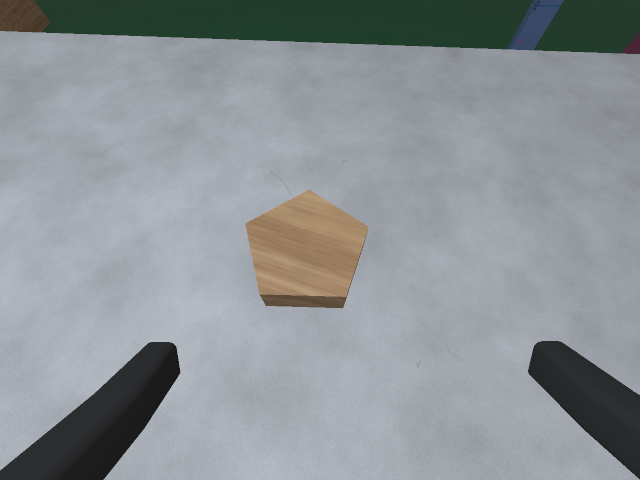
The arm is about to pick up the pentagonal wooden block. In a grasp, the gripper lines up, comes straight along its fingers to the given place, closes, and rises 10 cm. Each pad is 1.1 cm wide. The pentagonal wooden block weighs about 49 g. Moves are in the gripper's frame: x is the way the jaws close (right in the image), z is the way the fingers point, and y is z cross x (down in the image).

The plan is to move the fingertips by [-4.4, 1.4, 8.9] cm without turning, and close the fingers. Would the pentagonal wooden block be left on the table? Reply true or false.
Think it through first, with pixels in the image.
Open fingertips: [176, 277] and [342, 277]
Their height above the table: 1.4 cm
Way in: a finger hits the pentagonal wooden block at [346, 296].
Answer: true
